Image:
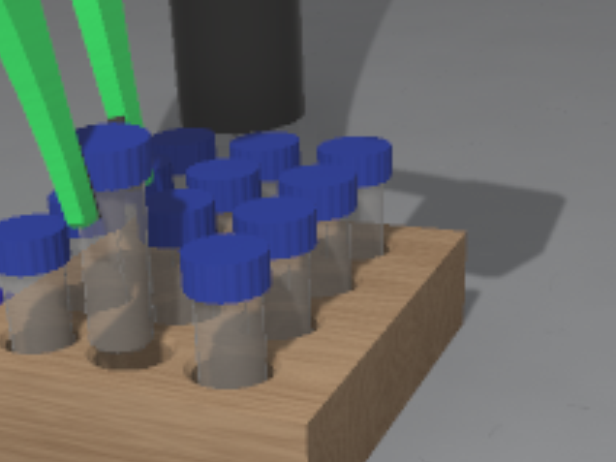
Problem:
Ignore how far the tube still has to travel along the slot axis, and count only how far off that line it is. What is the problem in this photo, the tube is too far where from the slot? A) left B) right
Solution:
A
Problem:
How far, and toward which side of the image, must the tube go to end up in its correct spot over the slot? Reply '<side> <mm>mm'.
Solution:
right 3mm
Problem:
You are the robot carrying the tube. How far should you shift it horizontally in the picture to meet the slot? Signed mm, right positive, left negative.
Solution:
+3 mm
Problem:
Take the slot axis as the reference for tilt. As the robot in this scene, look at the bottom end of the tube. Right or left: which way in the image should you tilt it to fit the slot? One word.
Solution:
right
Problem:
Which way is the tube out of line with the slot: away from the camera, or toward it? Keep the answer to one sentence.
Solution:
It is out of line away from the camera.
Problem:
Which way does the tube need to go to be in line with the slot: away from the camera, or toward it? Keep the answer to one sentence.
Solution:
It needs to go toward the camera.
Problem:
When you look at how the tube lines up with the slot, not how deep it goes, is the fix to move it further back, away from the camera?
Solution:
No
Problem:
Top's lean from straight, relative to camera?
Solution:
4° toward the camera.
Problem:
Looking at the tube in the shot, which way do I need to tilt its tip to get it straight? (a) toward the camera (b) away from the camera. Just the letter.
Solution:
a
